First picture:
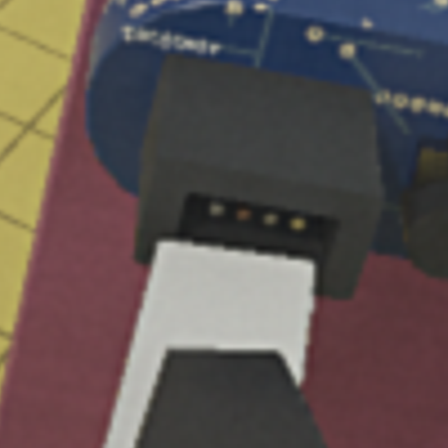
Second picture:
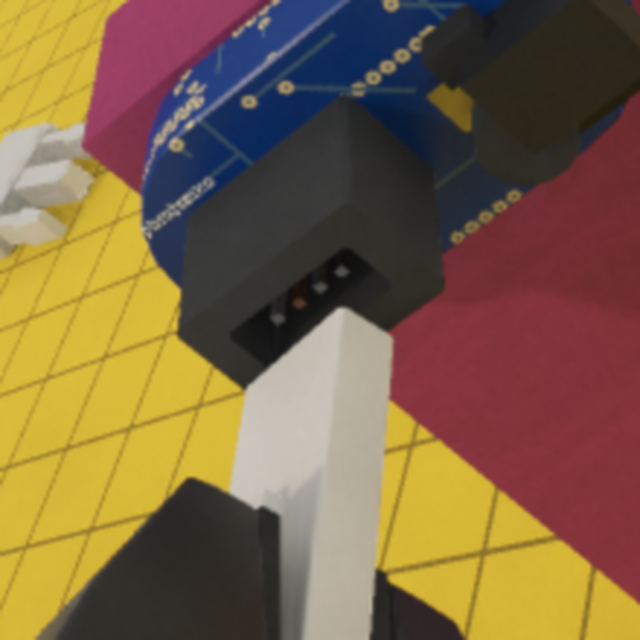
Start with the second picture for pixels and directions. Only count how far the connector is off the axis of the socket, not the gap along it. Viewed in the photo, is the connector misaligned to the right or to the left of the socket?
Right
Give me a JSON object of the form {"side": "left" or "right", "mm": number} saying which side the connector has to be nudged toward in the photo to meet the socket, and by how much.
{"side": "left", "mm": 0.6}
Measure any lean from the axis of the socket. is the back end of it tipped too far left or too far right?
left
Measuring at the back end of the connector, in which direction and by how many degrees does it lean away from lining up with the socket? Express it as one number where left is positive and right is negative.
+6°
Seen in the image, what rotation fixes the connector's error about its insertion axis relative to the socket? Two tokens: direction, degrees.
clockwise 9
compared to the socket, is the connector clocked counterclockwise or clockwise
counterclockwise
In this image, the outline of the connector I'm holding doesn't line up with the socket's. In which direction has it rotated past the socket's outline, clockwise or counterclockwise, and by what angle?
Counterclockwise, 9°.
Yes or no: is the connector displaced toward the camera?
No
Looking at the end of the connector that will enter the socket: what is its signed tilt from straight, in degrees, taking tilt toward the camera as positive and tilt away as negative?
5°
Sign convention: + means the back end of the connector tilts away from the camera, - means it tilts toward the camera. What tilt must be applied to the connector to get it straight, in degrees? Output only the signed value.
-5
